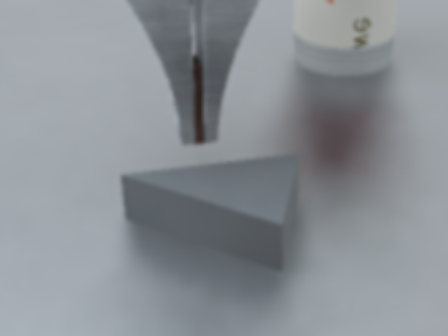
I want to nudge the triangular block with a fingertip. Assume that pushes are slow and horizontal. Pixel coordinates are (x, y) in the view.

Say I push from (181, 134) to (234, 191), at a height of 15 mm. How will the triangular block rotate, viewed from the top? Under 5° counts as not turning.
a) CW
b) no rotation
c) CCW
b
